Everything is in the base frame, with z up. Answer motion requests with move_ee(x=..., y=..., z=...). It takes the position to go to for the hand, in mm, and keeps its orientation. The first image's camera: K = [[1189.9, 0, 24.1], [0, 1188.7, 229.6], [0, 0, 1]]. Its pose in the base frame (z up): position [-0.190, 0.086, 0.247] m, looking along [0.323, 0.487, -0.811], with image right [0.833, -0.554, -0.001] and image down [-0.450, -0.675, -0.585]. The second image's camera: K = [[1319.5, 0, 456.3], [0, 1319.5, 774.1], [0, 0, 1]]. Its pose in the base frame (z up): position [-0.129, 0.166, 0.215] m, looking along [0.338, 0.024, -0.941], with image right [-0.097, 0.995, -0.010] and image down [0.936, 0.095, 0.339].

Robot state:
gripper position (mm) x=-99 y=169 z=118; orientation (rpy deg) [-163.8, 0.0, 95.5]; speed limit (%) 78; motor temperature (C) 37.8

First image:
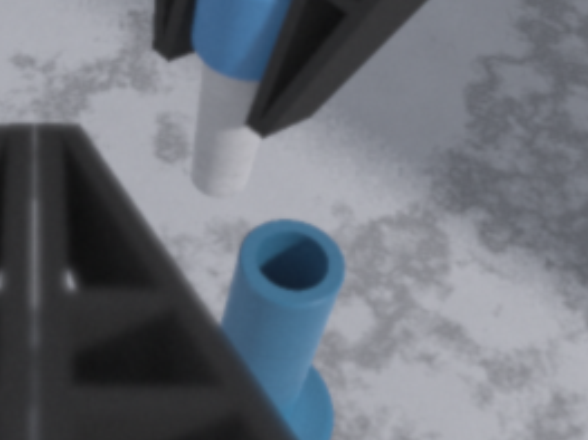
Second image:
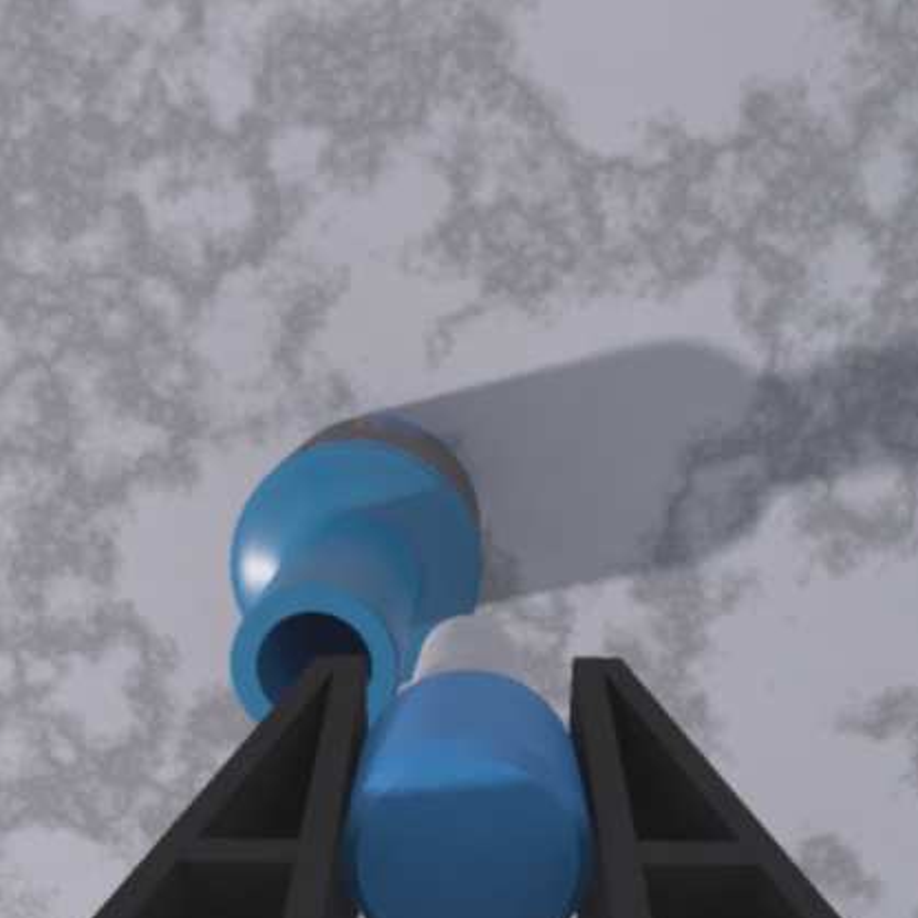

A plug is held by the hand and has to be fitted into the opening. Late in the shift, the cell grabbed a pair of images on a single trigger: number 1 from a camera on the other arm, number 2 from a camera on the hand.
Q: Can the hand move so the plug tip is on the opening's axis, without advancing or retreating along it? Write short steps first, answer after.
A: Now at x=-99 y=169 z=118
Move by x=5 y=-15 z=0
x: -99 + 5 = -94
y: 169 - 15 = 154
z: 118 + 0 = 118
So: move_ee(x=-94, y=154, z=118)
